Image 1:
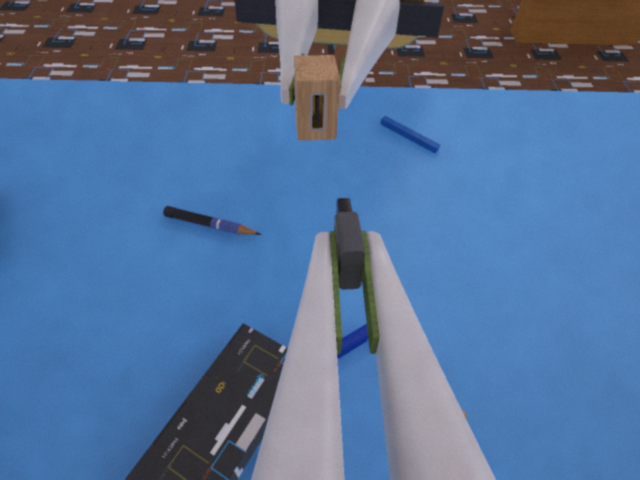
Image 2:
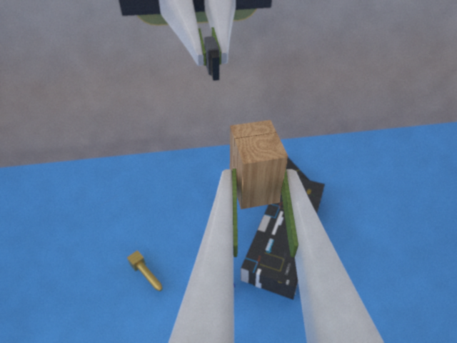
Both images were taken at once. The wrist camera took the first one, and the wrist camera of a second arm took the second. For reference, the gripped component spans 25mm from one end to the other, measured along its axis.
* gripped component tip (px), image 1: [342, 215]
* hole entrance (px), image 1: [317, 112]
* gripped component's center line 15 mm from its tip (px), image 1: [347, 247]
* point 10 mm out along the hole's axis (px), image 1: [319, 124]
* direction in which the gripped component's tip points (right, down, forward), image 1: [-0.08, -0.71, 0.70]
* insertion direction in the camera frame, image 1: [-0.09, -0.73, 0.68]
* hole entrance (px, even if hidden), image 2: [248, 147]
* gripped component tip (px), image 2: [216, 69]
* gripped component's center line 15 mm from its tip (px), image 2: [211, 56]
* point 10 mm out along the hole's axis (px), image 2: [243, 133]
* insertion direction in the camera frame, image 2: [0.21, 0.72, -0.67]
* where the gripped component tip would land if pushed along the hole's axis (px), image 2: [244, 144]
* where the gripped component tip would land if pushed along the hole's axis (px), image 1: [322, 107]
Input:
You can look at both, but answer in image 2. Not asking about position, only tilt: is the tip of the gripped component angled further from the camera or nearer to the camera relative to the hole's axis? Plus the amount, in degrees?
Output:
1° further
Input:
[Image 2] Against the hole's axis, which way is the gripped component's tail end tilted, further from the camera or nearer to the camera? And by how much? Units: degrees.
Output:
1° nearer
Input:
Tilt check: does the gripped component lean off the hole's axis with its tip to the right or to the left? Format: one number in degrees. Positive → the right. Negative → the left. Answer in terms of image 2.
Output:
-1
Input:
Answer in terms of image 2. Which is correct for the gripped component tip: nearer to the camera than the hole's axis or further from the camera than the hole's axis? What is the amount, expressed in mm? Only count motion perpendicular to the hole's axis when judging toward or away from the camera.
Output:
2.7 mm nearer
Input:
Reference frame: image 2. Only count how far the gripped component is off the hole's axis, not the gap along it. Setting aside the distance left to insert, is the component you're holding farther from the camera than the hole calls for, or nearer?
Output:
Nearer
